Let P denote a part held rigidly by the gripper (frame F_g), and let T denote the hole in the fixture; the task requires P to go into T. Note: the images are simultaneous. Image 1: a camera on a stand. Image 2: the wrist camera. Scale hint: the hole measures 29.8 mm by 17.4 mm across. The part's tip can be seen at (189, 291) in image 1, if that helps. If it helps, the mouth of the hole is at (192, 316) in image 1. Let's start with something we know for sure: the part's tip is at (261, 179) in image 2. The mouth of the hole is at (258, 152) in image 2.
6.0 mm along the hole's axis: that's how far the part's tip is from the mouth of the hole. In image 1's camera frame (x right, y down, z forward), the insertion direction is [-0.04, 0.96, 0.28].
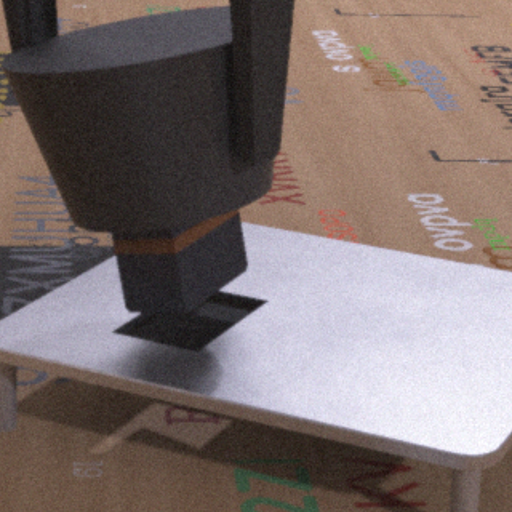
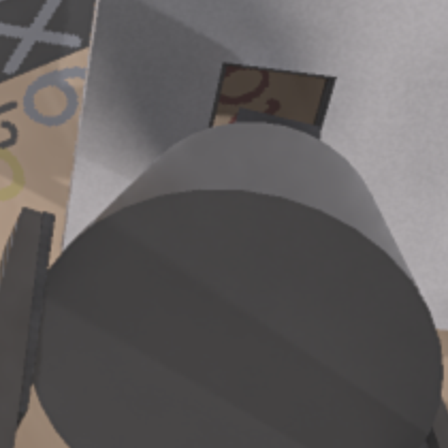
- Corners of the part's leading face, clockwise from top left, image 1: (129, 312), (191, 271), (246, 271), (186, 313)
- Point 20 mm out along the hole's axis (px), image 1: (194, 222)
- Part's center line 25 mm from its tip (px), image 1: (167, 171)
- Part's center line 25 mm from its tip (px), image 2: (246, 261)
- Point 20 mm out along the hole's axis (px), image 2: (272, 212)
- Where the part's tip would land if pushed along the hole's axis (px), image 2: (257, 162)
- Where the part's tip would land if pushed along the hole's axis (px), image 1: (188, 319)
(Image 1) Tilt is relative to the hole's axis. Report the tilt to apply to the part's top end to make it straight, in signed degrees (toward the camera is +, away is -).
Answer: +3°
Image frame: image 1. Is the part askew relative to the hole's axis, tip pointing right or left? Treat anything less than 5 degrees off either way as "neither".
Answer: Right
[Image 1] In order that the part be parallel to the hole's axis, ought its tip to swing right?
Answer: No
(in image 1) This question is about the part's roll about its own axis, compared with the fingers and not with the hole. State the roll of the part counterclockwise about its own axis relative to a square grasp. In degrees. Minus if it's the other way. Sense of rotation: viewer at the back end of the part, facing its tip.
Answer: 13
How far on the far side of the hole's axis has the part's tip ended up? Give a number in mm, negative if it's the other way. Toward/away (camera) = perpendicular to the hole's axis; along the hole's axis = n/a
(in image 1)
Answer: -1.9
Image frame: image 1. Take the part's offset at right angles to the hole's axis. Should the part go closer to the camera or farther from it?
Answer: Farther
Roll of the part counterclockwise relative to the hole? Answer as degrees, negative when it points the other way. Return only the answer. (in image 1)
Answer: -1
